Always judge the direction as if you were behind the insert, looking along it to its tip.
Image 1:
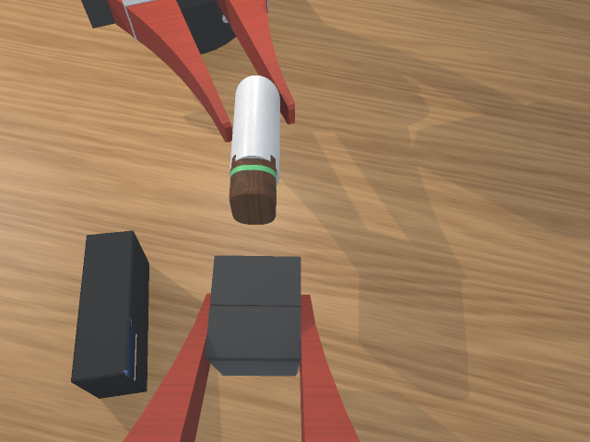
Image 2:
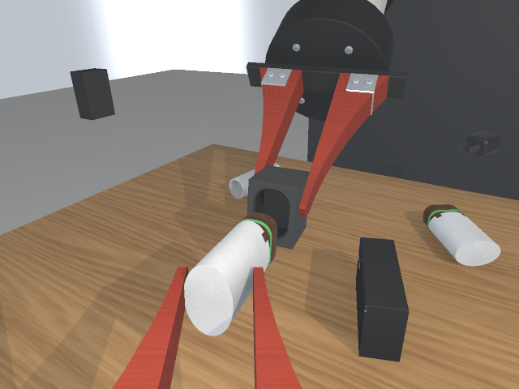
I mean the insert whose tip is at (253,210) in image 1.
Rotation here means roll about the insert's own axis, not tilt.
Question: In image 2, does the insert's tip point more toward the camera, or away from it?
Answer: away
